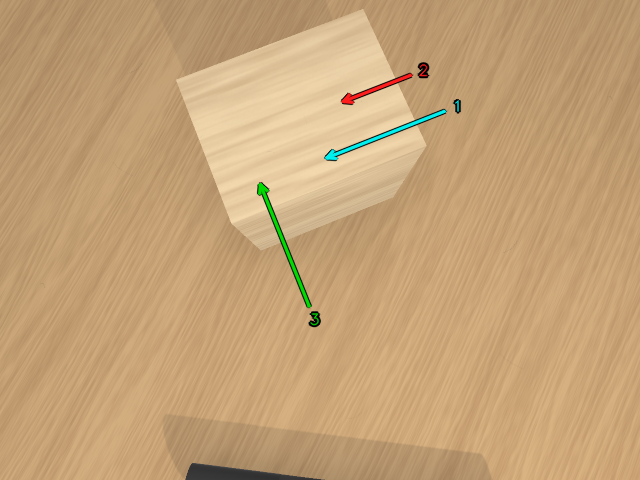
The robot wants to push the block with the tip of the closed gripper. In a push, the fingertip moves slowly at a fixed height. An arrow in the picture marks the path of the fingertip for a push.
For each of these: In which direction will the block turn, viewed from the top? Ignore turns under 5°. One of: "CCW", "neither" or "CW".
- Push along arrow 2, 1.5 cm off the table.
CCW
